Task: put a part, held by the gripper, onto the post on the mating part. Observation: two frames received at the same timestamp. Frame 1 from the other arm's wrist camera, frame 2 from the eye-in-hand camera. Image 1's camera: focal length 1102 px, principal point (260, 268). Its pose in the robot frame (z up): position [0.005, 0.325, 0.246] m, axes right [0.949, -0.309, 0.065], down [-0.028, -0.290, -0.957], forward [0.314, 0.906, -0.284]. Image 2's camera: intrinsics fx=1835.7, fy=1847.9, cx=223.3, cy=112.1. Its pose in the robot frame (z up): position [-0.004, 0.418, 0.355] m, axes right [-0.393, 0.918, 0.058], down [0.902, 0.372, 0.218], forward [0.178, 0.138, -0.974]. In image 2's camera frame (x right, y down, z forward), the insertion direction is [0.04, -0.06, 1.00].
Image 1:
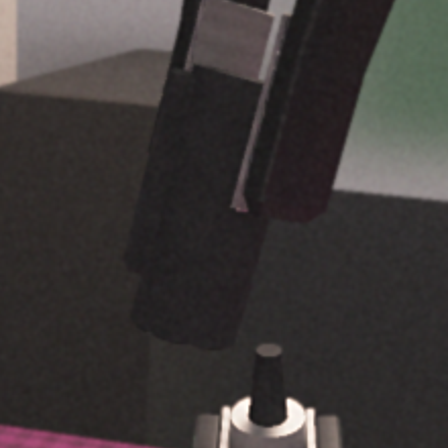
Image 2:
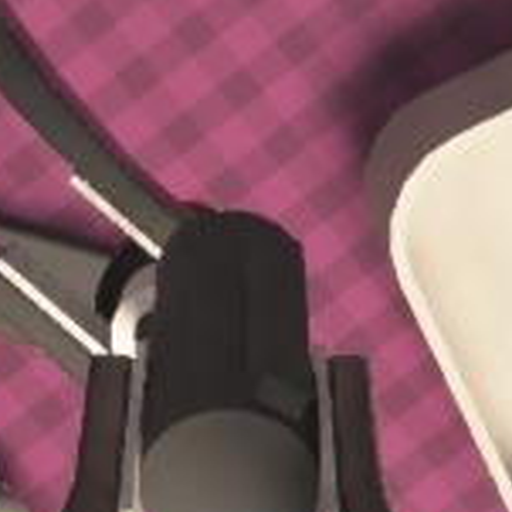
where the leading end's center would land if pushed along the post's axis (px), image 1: (183, 347)

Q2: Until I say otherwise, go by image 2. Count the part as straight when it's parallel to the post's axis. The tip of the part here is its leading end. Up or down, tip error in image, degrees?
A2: Up 20.8°

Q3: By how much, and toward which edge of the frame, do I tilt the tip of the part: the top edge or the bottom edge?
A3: 20.8° toward the bottom edge
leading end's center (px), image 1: (182, 330)

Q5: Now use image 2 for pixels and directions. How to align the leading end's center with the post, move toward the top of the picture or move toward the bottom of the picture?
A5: down

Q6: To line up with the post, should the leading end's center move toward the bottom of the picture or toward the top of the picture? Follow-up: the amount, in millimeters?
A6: down, 8 mm
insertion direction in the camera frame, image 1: [-0.01, 0.90, 0.45]
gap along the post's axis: 2 mm
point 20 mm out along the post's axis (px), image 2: (133, 405)
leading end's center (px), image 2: (230, 274)
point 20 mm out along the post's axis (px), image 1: (270, 198)
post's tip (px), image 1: (268, 350)
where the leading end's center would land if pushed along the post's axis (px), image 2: (231, 270)

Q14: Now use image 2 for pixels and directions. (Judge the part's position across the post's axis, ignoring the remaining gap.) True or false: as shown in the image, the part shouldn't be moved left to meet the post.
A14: False

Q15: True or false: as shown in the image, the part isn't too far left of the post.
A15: True
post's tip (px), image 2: (152, 355)
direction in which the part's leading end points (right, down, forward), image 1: [-0.26, 0.95, 0.19]
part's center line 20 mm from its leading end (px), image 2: (229, 401)
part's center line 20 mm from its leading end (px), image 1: (224, 171)

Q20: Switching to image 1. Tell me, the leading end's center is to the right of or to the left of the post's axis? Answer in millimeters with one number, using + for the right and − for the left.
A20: -10

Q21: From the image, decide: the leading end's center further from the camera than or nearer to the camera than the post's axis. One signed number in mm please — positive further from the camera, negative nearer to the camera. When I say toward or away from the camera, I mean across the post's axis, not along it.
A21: 1

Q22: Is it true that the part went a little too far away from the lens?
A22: Yes
